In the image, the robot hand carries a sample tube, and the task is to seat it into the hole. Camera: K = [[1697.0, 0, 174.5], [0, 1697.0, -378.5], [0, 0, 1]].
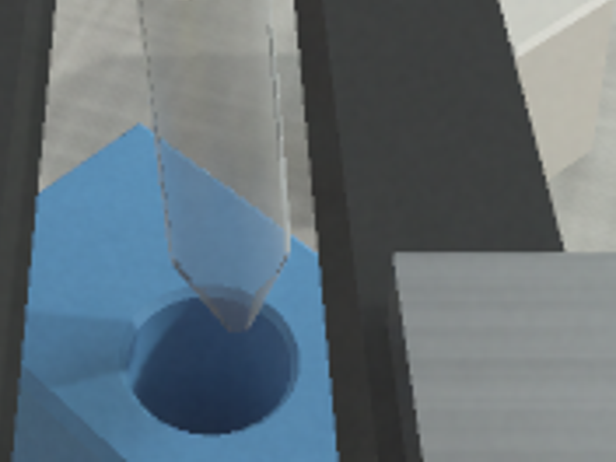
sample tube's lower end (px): (237,320)
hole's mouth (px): (209,357)
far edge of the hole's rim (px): (210,291)
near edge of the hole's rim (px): (207,429)
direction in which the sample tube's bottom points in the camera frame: [0.09, 0.88, 0.46]
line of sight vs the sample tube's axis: 40°
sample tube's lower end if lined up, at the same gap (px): (209,342)
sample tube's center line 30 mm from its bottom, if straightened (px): (244,51)
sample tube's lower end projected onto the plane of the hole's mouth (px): (237,334)

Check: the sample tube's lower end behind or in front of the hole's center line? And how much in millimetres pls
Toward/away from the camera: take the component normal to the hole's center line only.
behind, 2.5 mm

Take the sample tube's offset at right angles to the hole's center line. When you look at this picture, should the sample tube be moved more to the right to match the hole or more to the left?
left

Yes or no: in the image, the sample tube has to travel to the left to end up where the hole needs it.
Yes

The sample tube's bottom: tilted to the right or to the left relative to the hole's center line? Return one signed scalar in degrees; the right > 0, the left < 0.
5

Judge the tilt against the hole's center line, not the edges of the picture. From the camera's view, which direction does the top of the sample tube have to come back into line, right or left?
Right
